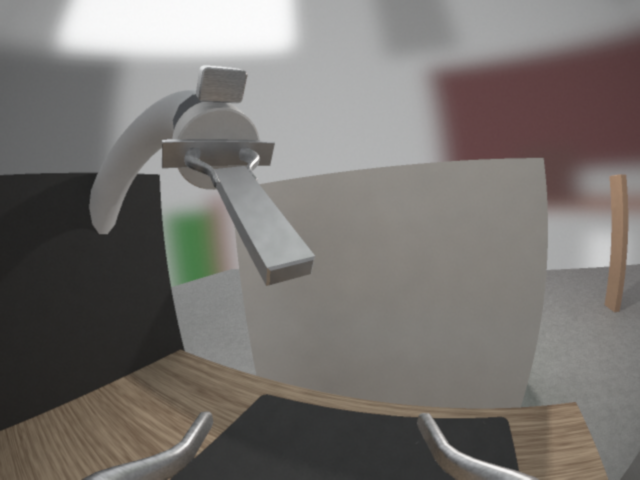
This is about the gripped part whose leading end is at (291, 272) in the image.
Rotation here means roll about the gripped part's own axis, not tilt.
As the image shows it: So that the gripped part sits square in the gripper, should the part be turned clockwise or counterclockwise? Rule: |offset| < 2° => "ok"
clockwise

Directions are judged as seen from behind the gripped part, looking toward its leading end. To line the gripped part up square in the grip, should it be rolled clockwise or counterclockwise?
counterclockwise

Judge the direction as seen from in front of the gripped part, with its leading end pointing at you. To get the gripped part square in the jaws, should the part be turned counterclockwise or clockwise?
clockwise
